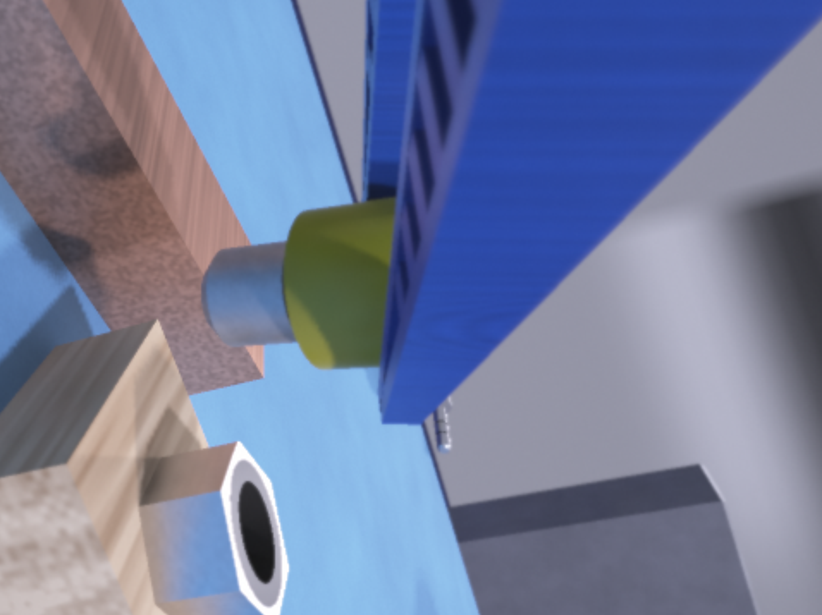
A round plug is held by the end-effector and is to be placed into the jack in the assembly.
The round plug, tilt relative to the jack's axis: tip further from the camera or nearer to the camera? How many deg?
Further, 10 deg
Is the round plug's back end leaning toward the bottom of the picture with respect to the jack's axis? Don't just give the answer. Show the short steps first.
Tip at x=217, y=298
20 mm back along its center line: x=364, y=284
If it were straight, that would be at x=367, y=258
The difference has a component of 27.6 px toward the bottom of the picture
At about 8.22 px/mm, that's 27.6 / 8.22 = 3.4 mm
Its back end leans asin(3.4 / 20) = 10° that way, so its tip points toward the top of the picture
Answer: Yes
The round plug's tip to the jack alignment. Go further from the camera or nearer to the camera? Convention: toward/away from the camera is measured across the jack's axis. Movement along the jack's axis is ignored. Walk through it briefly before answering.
Tip at x=217, y=298, jack at x=257, y=531
Gap along the axis ≈ 4.3 mm
Pushed straight in, it lands at x=187, y=306
Its miss has a component of 17.9 px nearer to the camera
Scale that way ≈ 2.49 px/mm
Offset = 17.9 / 2.49 = 7.2 mm
Answer: Further
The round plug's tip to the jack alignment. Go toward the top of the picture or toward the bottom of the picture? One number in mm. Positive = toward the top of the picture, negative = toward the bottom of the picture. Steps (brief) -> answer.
Tip at x=217, y=298, jack at x=257, y=531
Gap along the axis ≈ 4.3 mm
Pushed straight in, it lands at x=187, y=306
Its miss has a component of 234.4 px toward the top of the picture
Scale that way ≈ 7.74 px/mm
Offset = 234.4 / 7.74 = 30.3 mm
Answer: -30.3
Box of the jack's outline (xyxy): [238, 481, 274, 584]
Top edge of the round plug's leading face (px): x=215, y=264
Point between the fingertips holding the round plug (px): x=388, y=320
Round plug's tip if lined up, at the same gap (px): x=287, y=526
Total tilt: 14 deg
